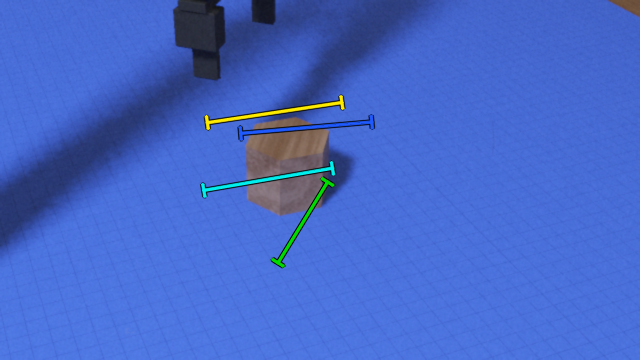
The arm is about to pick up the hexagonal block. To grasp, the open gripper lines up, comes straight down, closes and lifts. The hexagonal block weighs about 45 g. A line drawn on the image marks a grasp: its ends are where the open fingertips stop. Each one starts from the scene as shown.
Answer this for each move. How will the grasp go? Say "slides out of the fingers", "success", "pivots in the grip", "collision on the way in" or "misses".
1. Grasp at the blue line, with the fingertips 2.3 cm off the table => misses
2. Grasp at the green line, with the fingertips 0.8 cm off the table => collision on the way in
